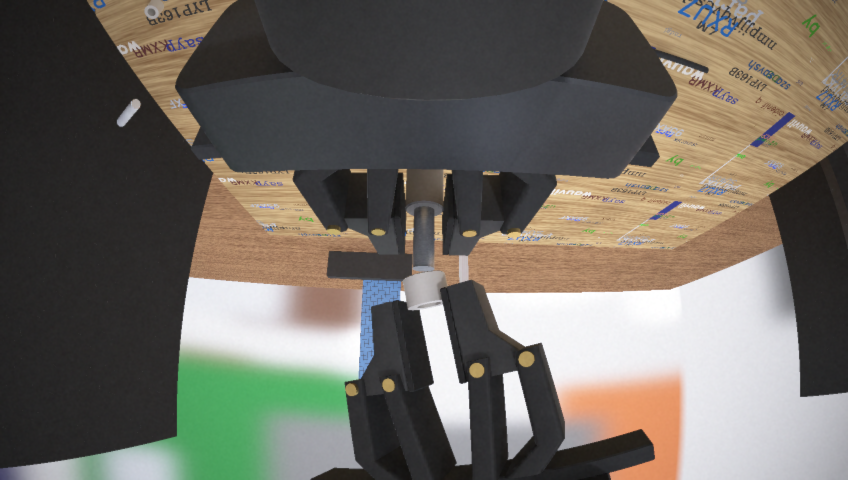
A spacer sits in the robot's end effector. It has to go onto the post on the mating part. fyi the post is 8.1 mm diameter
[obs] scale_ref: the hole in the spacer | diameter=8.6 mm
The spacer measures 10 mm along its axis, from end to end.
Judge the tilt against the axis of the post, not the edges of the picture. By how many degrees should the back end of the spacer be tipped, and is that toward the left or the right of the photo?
12°, toward the left.
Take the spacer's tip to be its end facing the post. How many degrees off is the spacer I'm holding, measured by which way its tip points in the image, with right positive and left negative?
-12°
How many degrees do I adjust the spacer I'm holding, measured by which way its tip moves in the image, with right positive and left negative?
12°
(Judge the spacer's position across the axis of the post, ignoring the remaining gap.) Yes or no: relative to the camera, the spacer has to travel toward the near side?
No
